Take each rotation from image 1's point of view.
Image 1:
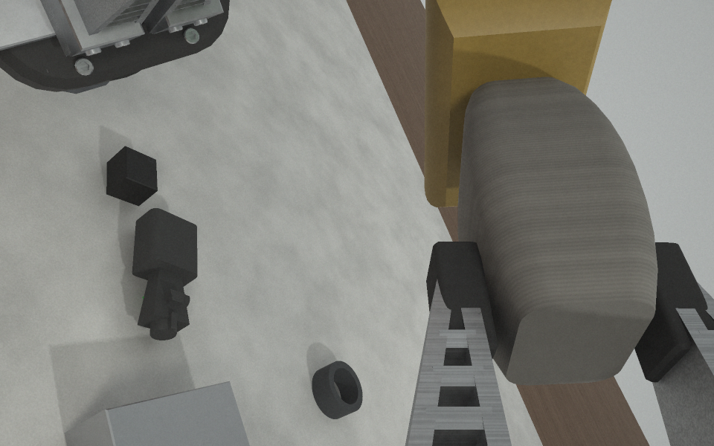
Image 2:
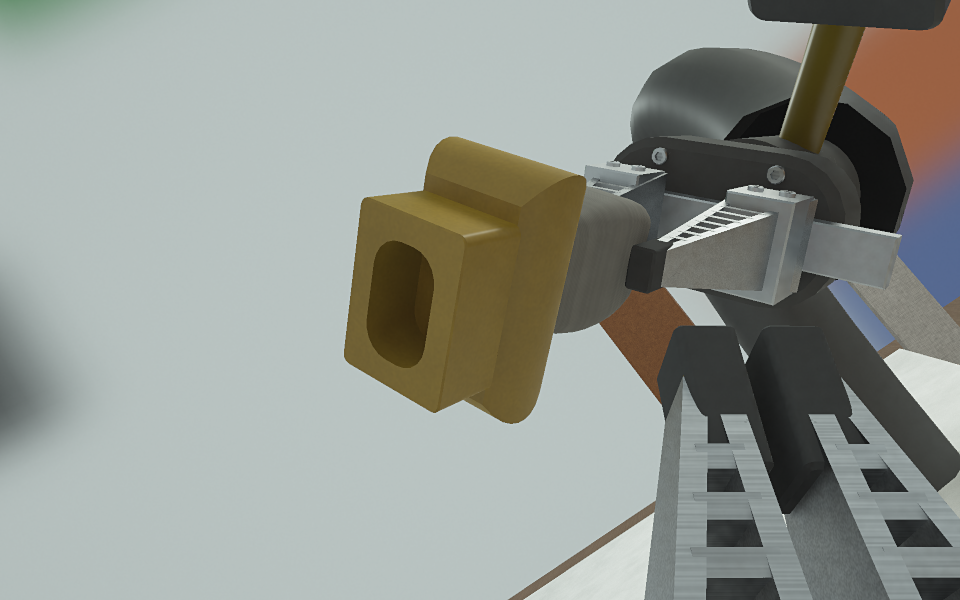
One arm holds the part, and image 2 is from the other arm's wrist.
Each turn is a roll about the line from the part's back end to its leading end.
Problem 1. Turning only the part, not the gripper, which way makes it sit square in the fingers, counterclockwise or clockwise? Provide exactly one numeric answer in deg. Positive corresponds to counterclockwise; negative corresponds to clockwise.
-6
